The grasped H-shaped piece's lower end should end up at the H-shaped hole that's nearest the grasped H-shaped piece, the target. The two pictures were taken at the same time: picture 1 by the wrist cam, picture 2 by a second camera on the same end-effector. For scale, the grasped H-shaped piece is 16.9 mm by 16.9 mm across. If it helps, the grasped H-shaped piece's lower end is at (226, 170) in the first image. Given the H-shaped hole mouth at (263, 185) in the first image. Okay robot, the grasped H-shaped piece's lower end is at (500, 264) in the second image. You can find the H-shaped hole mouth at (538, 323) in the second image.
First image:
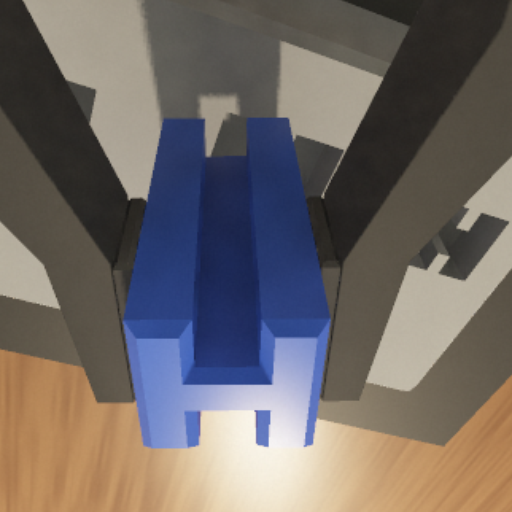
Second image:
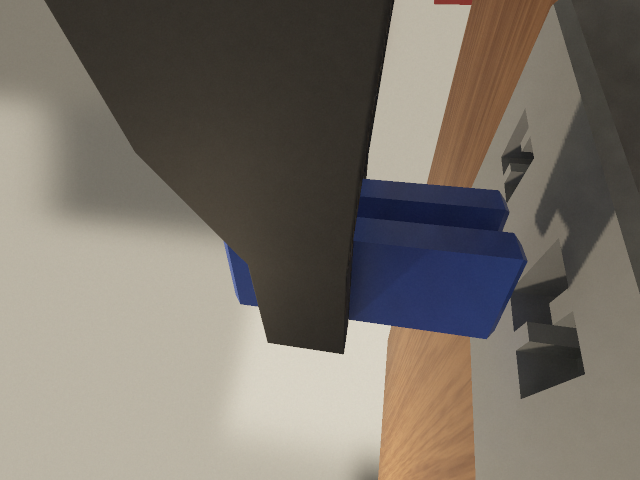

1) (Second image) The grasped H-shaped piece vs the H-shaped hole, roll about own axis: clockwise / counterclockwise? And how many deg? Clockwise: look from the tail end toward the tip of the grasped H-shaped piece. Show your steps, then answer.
Across its tip, its midline runs from (487, 295) to (515, 227)
Matched to the H-shaped hole, that would run from (485, 283) to (518, 240)
So it's rolled about 19° counterclockwise
=> 19° counterclockwise
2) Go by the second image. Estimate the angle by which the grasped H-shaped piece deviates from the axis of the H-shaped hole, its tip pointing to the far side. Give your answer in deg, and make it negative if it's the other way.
0
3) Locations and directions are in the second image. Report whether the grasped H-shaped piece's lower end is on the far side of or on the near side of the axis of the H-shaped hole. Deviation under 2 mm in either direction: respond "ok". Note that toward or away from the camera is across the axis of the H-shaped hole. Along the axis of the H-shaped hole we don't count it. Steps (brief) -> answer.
The second image: tip at (500, 264), H-shaped hole at (538, 323)
The first image: tip at (226, 170), H-shaped hole at (263, 185)
Let g be the gap along the axis, d the offset away from the second image's camera, and s the offset downward in the second image
s ≈ -8.4 mm
In the second image it looks 5.6 mm out along the axis: 0.92 g + 0.39 d + 0.03 s = 5.6
In the first image it looks -5.2 mm across the axis (right is positive): -0.8 d + 0.6 s = -5.2
Solving: g = 6.3 mm, d = 0.2 mm
=> ok
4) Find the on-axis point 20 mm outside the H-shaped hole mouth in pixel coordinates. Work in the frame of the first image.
(271, 258)
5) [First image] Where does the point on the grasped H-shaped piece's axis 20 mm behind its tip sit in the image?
(226, 250)
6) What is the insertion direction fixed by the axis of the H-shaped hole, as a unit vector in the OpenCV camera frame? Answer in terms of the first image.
[0.00, -0.64, 0.77]
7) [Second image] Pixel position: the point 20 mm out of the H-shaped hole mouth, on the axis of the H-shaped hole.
(407, 305)
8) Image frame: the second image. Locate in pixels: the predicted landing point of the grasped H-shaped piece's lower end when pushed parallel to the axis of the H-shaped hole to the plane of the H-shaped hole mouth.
(542, 269)
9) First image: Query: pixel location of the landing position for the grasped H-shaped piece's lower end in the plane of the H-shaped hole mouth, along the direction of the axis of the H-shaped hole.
(226, 151)
